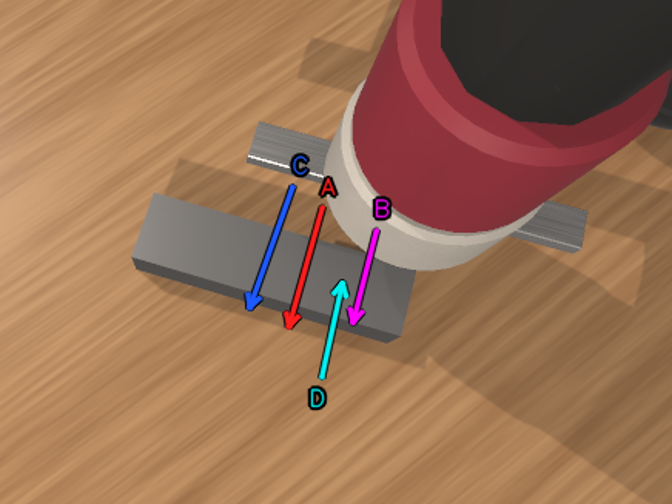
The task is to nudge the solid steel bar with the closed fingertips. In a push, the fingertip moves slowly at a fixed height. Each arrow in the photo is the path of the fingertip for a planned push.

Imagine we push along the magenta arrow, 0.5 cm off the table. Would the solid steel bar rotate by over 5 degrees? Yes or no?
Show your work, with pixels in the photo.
The push goes from (376, 230) to (353, 322).
In the photo, it goes mostly down.
The center of mass is at (271, 268).
The push's line passes right of the center of mass.
Pushing down, right of the center of mass, turns it clockwise.
Answer: Yes
